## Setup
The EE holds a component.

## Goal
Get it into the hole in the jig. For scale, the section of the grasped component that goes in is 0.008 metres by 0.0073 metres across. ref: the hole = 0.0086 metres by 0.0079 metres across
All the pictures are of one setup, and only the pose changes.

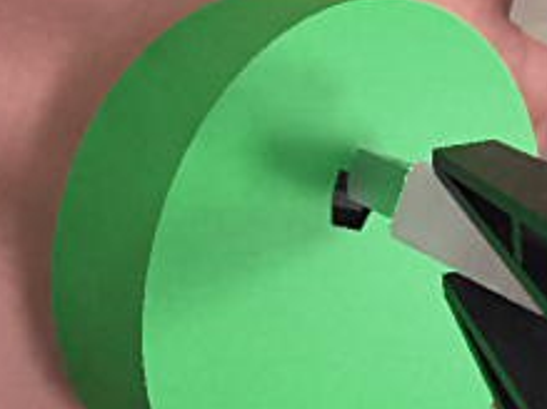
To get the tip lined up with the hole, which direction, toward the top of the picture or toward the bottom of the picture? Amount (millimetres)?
down, 4.0 mm

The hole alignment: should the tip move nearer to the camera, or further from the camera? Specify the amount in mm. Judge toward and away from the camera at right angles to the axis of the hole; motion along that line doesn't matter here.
nearer, 1.0 mm

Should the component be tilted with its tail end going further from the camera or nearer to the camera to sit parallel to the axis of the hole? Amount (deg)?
further, 3°

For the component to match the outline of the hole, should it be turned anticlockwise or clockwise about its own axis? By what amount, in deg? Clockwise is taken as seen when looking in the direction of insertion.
0°

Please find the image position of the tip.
[368, 176]

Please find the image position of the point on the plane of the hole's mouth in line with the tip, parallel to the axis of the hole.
[364, 175]

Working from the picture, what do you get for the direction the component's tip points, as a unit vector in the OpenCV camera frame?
[-0.45, -0.23, 0.86]

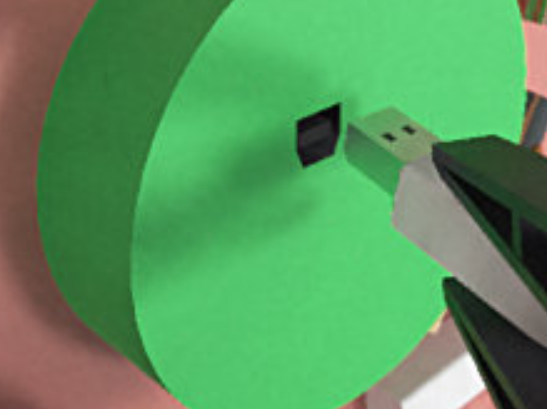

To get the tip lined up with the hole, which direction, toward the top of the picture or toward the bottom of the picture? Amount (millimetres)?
down, 2.9 mm

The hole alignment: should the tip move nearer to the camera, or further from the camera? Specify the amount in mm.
nearer, 4.4 mm

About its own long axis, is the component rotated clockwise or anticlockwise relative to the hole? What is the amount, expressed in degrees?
0°

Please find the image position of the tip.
[365, 134]

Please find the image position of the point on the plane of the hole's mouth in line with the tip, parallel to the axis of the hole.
[345, 125]

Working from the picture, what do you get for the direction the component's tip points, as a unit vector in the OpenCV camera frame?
[-0.51, -0.46, 0.73]

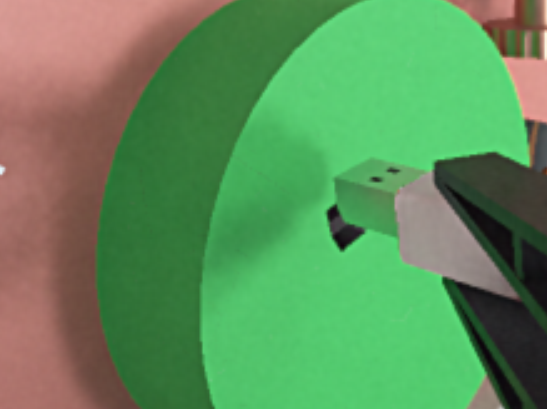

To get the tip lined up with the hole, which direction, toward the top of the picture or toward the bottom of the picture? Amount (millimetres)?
down, 4.2 mm

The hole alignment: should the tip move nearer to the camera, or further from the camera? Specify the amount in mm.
further, 8.5 mm

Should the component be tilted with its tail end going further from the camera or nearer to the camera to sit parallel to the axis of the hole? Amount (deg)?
further, 1°

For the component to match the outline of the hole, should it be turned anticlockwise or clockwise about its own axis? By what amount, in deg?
anticlockwise, 7°

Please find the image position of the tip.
[353, 190]

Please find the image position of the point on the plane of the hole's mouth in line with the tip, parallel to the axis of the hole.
[320, 182]

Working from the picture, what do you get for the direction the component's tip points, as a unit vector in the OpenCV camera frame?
[-0.59, -0.13, 0.79]

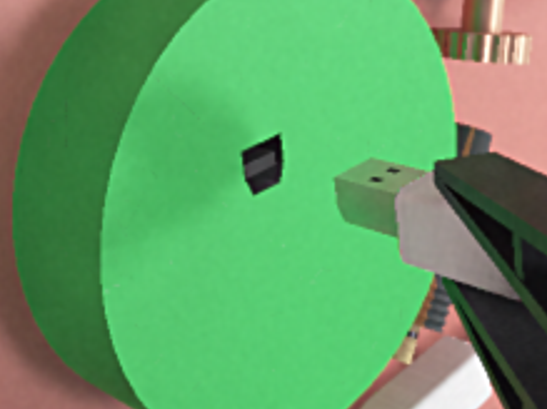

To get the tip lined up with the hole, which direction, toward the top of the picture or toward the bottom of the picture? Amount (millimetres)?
0.0 mm

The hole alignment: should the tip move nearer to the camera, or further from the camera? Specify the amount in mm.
0.0 mm

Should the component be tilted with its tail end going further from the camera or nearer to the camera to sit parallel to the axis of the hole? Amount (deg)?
0°

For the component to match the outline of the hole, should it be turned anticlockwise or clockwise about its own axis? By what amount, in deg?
0°

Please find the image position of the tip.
[353, 190]

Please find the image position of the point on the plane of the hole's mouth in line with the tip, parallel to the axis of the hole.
[264, 165]

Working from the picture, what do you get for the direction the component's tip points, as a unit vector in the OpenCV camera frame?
[-0.59, -0.13, 0.79]

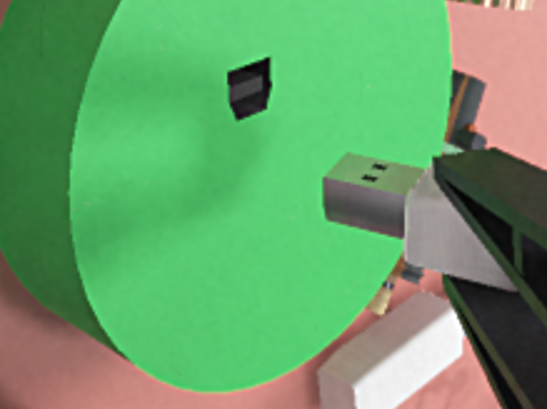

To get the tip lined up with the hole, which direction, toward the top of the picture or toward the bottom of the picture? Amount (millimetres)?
up, 9.3 mm

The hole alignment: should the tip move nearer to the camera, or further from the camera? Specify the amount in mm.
nearer, 5.6 mm

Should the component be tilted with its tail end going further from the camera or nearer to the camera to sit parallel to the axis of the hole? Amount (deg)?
nearer, 17°

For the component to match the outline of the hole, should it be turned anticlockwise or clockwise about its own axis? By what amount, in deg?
clockwise, 2°

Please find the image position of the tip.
[333, 187]

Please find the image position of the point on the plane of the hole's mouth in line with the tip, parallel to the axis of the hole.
[254, 158]

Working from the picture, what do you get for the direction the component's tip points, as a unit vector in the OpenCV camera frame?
[-0.82, -0.16, 0.55]

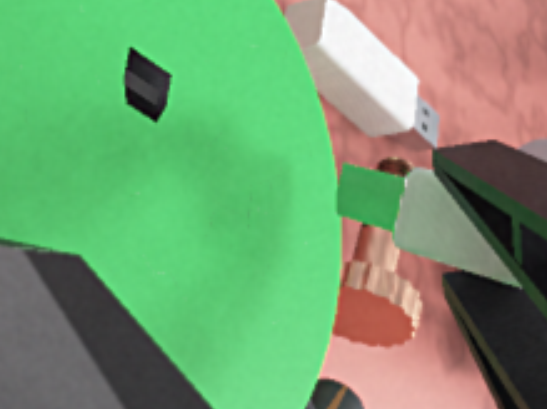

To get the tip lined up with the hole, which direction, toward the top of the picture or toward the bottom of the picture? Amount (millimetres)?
up, 19.3 mm

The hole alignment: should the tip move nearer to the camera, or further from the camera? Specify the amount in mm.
nearer, 26.7 mm

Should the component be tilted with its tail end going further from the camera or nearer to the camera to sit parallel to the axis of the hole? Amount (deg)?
further, 11°

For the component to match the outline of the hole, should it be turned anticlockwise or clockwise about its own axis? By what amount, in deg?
clockwise, 15°

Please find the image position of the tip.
[353, 191]

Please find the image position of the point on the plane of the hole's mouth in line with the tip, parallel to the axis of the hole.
[289, 201]

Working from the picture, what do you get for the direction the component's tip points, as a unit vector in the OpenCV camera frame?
[-0.59, -0.13, 0.79]
